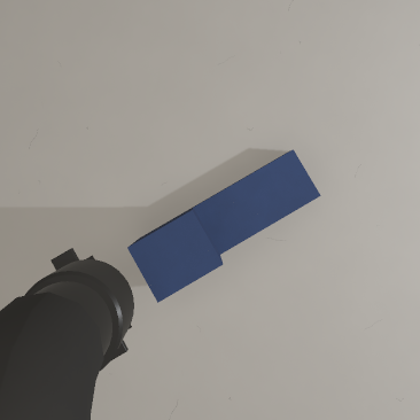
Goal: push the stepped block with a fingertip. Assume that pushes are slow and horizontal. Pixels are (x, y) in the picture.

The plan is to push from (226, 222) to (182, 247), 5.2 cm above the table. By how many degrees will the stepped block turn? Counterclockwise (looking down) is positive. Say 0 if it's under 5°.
0
